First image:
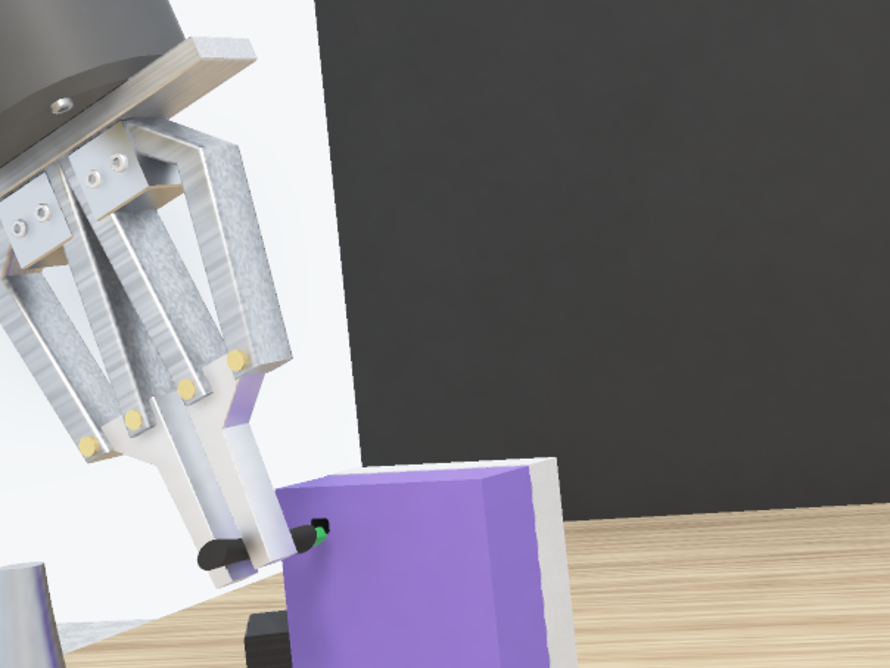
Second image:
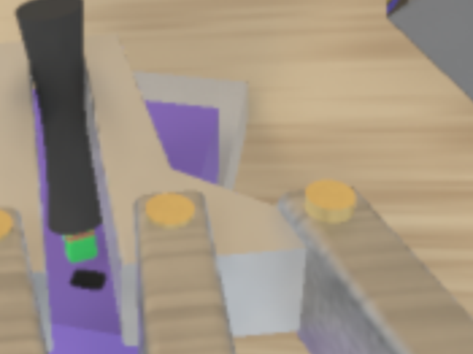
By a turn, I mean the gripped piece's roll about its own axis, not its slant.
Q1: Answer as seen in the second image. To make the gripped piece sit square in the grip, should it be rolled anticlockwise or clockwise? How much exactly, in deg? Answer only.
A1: clockwise, 10 degrees

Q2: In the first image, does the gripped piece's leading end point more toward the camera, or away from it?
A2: away
